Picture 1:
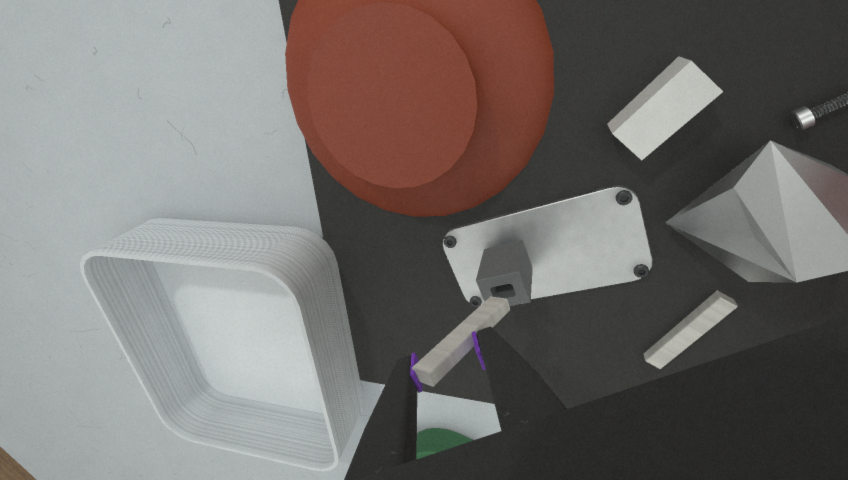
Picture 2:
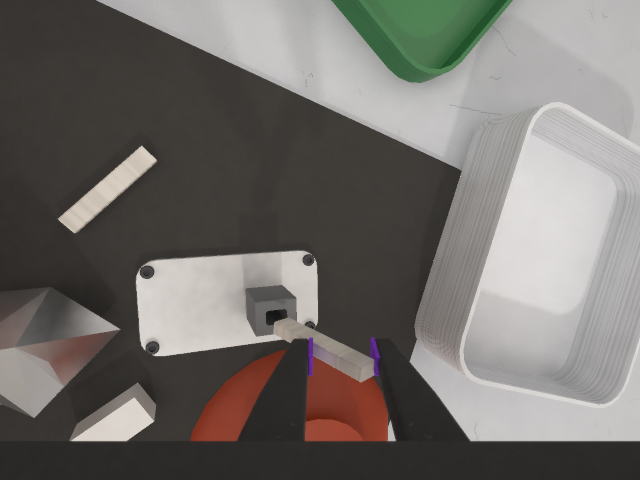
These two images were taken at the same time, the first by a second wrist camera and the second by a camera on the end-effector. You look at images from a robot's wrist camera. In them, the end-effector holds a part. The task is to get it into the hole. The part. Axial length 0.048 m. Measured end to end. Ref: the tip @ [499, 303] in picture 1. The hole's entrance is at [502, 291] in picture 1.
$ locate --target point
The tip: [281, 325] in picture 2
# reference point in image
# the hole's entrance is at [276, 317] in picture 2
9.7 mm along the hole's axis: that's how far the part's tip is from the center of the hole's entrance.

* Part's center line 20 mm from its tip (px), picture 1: [471, 330]
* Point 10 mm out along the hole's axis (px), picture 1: [500, 305]
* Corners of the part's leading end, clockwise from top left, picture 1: [489, 296], [507, 298], [510, 311], [492, 308]
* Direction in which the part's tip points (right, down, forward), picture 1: [0.66, -0.42, 0.62]
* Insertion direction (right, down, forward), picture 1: [0.25, -0.47, 0.84]
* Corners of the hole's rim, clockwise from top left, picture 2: [265, 311], [287, 308], [287, 323], [266, 325]
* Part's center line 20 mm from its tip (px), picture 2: [313, 342]
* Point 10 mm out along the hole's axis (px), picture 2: [281, 323]
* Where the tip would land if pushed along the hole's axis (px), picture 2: [276, 319]
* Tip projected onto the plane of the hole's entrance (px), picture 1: [501, 290]
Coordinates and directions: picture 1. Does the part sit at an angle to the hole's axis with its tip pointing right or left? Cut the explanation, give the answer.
Right
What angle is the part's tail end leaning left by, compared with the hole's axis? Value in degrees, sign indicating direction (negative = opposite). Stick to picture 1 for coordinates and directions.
26
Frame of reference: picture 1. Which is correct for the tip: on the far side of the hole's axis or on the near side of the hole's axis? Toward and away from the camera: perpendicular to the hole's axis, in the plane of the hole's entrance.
Near side
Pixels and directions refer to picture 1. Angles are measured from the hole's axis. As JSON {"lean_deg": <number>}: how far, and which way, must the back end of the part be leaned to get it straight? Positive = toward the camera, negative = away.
{"lean_deg": 5}
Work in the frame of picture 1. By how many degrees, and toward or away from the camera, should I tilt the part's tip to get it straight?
5 degrees, away from the camera.
